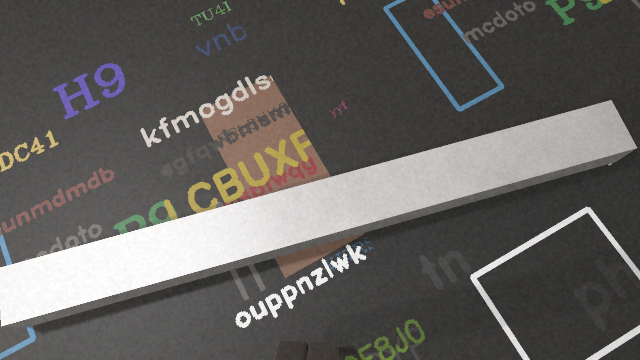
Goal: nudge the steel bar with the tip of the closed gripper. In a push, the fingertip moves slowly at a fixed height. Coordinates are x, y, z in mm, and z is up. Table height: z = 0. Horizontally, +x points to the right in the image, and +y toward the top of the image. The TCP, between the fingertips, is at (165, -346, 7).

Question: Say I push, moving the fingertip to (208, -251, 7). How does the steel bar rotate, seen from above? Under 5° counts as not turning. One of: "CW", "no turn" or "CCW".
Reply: CCW
